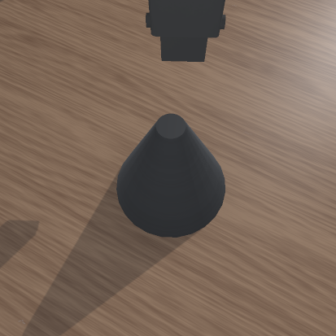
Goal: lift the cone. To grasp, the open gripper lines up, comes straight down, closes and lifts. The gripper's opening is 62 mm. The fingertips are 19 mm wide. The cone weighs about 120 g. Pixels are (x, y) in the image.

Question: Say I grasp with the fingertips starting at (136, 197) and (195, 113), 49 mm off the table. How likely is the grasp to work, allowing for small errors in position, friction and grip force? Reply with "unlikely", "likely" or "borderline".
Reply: borderline
